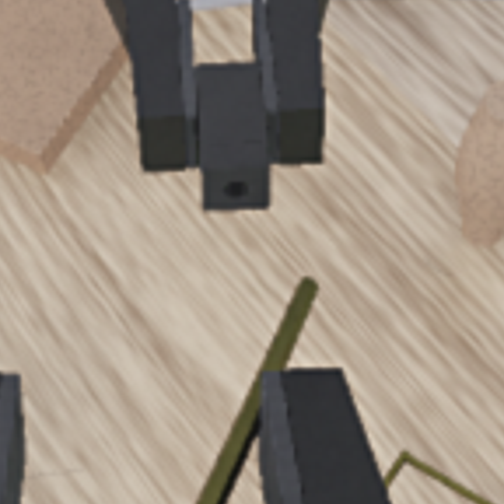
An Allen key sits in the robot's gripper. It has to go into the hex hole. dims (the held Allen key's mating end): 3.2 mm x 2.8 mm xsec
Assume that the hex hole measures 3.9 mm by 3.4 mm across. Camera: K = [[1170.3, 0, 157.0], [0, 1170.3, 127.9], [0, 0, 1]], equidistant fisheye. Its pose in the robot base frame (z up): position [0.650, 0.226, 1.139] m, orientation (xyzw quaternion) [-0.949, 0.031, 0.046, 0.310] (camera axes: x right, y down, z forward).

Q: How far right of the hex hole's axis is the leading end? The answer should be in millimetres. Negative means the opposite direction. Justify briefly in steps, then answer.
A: Leading end at [308, 285], hex hole at [236, 190]
Gap along the axis ≈ 18.5 mm
Pushed straight in, it lands at [296, 189]
Its miss has a component of 60.0 px right
Scale that way ≈ 6.66 px/mm
Offset = 60.0 / 6.66 = 9.0 mm
=> +9.0
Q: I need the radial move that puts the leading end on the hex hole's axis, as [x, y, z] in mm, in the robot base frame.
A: [-9.0, 0.2, 0.9]
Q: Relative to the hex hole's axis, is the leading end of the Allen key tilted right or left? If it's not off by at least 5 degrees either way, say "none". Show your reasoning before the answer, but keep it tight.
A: Leading end at [308, 285]
30 mm back along its center line: [256, 403]
If it were straight, that would be at [330, 472]
The difference has a component of 67.3 px left
At about 8.27 px/mm, that's 67.3 / 8.27 = 8.1 mm
Its back end leans asin(8.1 / 30) = 16° that way, so its leading end points right
=> right
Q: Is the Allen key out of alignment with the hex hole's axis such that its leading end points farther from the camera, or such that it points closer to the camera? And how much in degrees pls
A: 24 degrees farther
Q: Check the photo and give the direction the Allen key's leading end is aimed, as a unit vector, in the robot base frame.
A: [0.28, 0.79, -0.54]
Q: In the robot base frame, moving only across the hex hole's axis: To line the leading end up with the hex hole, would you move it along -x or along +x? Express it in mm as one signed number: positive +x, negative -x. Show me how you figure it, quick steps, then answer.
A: Move right ≈ -9.0 mm, along [1.00, 0.01, 0.03]
Move farther from the camera ≈ -1.2 mm, along [0.03, -0.18, -0.98]
x: -9.0 × 1.0 + -1.2 × 0.03 = -9.0 mm
=> -9.0
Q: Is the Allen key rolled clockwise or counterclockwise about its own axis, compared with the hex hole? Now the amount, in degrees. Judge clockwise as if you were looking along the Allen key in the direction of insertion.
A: Can't tell exactly from this view: somewhere between 49 degrees clockwise and 7 degrees counterclockwise. I'd look again from closer, or from another side.
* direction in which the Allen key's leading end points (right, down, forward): [0.31, -0.35, 0.88]
